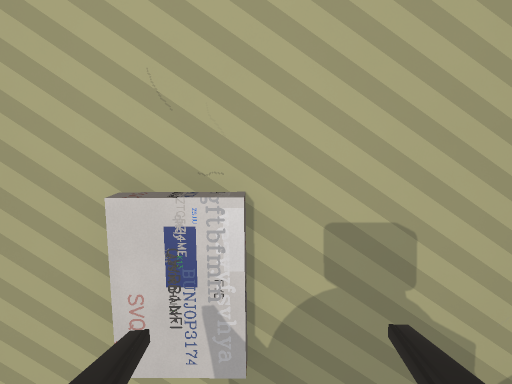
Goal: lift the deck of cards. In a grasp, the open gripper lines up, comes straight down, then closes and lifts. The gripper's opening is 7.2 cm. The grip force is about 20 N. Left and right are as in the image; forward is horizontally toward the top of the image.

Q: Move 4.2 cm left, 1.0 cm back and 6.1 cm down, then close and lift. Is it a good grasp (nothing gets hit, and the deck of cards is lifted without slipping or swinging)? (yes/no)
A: yes

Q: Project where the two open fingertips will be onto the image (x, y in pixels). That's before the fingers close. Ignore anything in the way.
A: [101, 285] and [253, 281]
